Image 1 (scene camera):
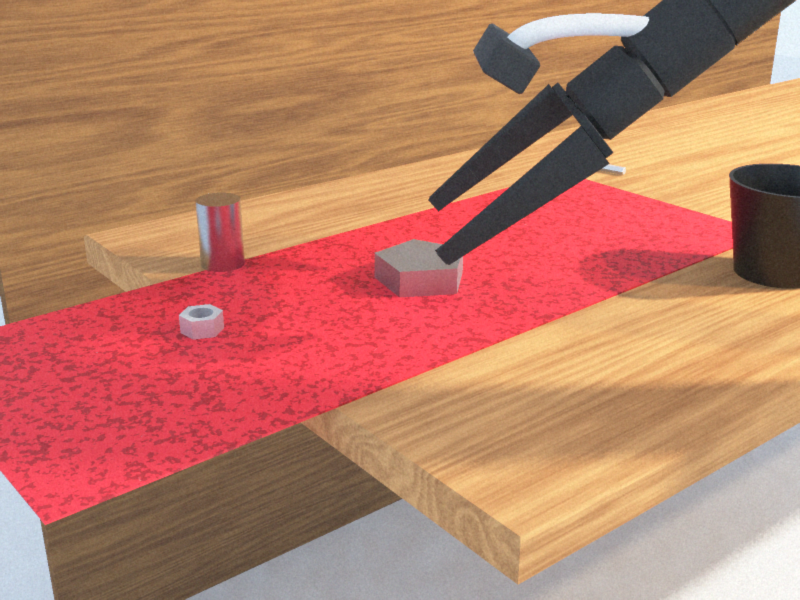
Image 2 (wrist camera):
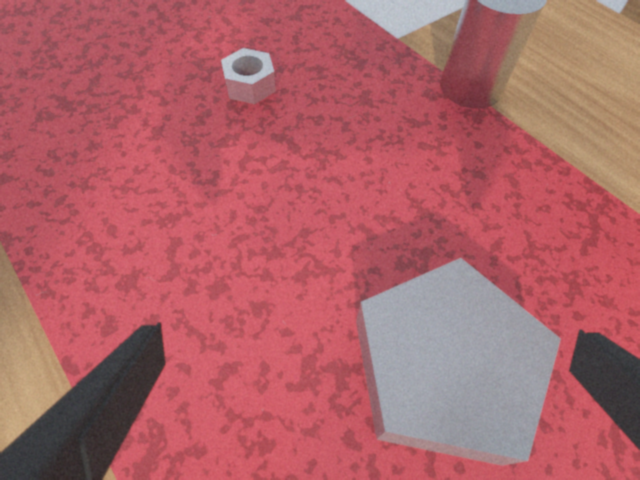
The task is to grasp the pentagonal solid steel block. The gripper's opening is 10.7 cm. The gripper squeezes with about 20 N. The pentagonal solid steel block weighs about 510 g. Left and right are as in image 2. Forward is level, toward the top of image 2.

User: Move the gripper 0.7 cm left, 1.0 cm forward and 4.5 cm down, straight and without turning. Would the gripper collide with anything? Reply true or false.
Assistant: true
